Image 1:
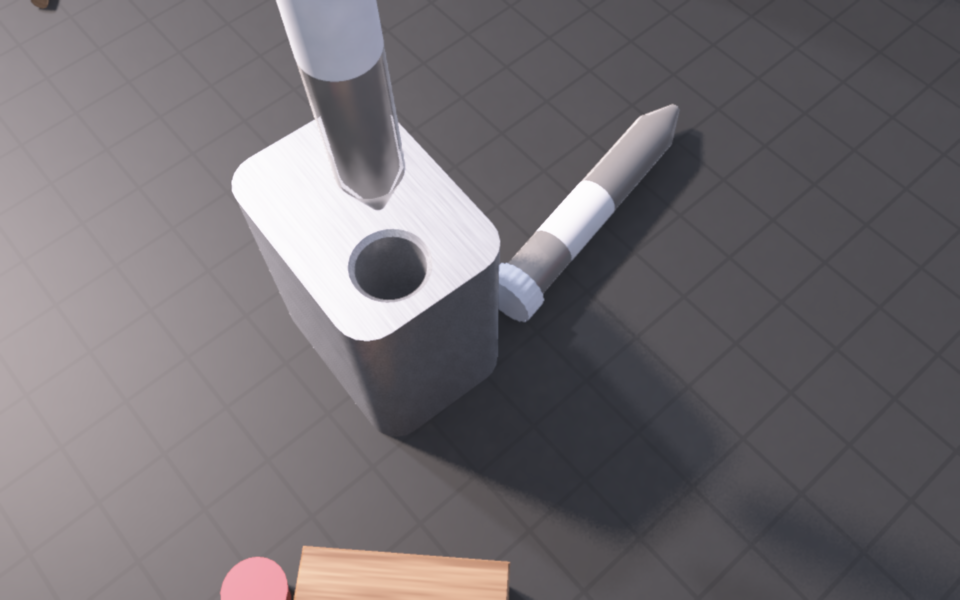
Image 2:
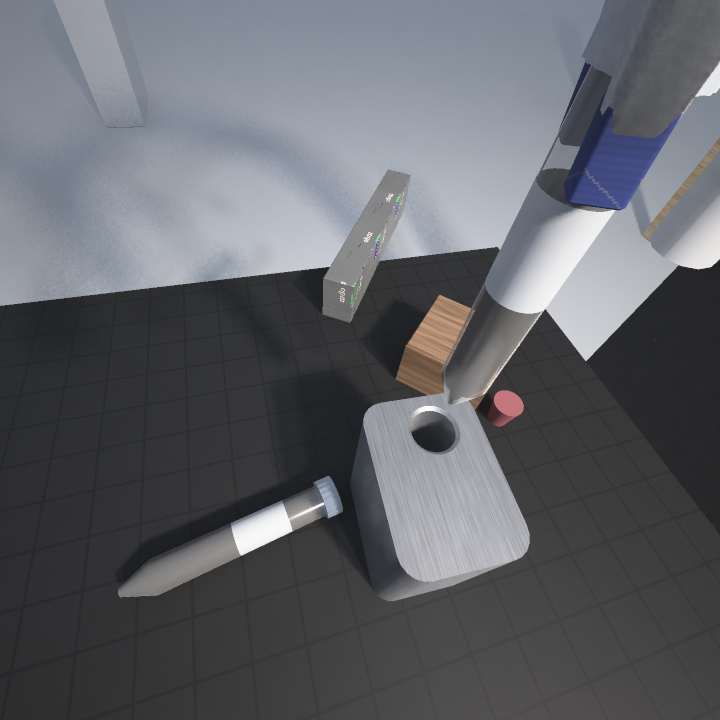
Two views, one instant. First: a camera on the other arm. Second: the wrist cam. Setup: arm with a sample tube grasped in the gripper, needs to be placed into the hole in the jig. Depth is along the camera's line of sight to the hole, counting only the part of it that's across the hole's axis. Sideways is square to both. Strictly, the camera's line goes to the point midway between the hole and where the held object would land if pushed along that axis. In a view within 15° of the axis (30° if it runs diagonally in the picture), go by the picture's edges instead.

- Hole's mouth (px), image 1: (390, 264)
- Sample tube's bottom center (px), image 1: (378, 203)
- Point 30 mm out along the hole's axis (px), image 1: (377, 203)
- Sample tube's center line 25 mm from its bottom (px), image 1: (362, 142)
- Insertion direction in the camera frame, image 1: [0.01, 0.46, 0.89]
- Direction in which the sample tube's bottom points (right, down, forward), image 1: [0.03, 0.43, 0.90]
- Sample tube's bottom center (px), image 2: (451, 400)
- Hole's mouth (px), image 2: (434, 429)
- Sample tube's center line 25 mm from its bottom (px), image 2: (475, 359)
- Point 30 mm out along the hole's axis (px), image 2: (454, 393)
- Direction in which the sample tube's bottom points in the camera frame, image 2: [-0.11, 0.60, 0.79]
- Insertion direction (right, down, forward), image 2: [-0.08, 0.59, 0.80]
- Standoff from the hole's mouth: 27.6 mm
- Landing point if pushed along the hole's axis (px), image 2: (433, 432)
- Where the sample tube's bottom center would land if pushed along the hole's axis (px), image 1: (389, 259)
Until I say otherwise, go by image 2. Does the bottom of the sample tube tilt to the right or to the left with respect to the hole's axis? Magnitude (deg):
1° left
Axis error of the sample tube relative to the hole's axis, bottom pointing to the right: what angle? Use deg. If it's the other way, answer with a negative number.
-1
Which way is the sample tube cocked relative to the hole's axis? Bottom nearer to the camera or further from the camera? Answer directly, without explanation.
Nearer
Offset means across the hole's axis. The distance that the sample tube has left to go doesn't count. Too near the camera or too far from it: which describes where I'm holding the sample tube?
Too near the camera.
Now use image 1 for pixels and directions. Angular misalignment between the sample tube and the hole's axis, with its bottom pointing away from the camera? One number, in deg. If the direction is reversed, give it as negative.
1
